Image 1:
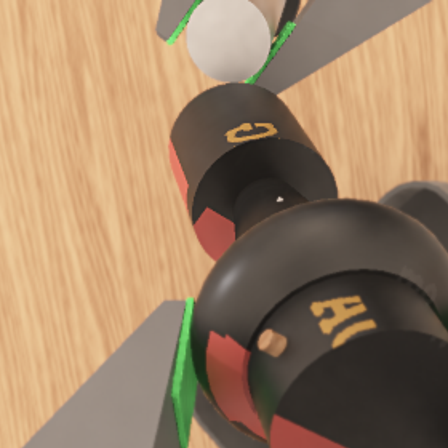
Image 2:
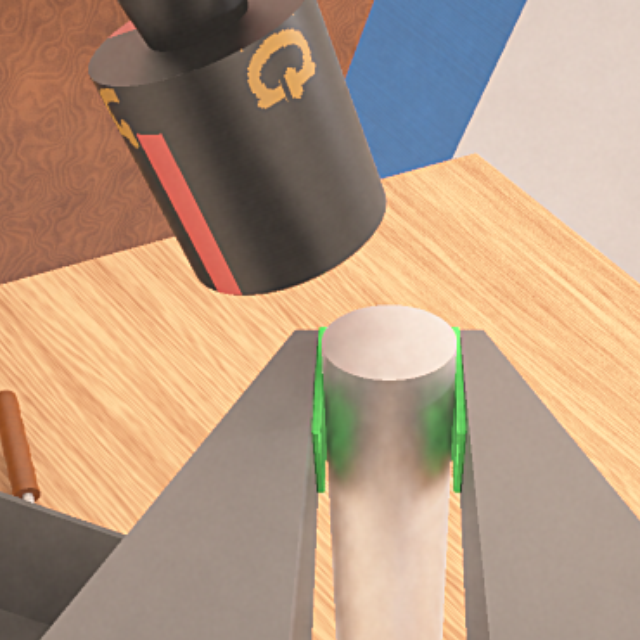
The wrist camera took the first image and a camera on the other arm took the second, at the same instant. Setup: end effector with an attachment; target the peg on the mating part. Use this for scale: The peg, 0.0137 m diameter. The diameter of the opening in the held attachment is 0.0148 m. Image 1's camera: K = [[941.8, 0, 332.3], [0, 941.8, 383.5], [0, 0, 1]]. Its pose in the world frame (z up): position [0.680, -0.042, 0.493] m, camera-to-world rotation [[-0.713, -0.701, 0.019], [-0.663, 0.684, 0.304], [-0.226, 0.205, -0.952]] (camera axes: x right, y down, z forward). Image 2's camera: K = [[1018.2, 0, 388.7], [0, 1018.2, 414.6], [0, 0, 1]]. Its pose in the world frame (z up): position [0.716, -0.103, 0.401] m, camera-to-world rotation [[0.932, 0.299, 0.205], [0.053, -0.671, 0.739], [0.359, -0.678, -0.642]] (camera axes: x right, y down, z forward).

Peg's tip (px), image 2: [389, 340]
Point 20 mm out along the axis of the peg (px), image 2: [389, 153]
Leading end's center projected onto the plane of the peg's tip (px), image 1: [238, 138]
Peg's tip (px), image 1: [228, 39]
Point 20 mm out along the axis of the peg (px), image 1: [214, 64]
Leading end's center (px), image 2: [289, 231]
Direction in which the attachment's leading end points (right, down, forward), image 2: [0.30, 0.70, 0.65]
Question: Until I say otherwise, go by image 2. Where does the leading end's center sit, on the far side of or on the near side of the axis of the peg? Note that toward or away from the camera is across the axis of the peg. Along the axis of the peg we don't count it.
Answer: Far side
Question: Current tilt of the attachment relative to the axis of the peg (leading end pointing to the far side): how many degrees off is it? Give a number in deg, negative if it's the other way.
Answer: 4
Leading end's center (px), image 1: [234, 147]
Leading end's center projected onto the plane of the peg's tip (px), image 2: [292, 280]
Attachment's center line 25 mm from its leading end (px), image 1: [269, 214]
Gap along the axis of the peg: 5.9 mm
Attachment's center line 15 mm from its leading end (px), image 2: [234, 106]
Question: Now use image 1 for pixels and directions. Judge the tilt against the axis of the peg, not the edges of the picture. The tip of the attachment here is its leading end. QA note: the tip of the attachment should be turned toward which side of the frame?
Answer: Right
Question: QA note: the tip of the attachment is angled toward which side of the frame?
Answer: Left
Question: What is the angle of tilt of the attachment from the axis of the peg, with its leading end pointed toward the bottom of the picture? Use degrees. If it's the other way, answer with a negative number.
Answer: -7
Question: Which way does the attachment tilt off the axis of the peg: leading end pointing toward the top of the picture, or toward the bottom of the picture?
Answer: Up
